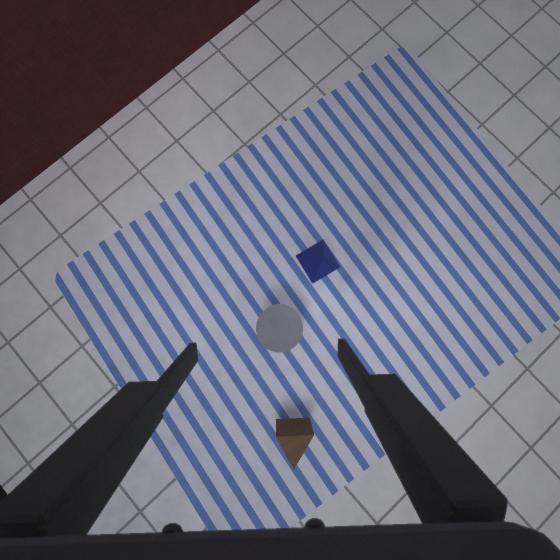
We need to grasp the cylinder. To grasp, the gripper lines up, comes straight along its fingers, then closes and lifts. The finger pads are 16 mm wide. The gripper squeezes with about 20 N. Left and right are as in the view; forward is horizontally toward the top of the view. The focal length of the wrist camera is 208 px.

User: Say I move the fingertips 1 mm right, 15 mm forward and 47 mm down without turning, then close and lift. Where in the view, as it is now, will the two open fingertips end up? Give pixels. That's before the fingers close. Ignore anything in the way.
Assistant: (217, 324) and (325, 321)

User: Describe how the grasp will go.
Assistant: It's held firmly, and lifts cleanly.
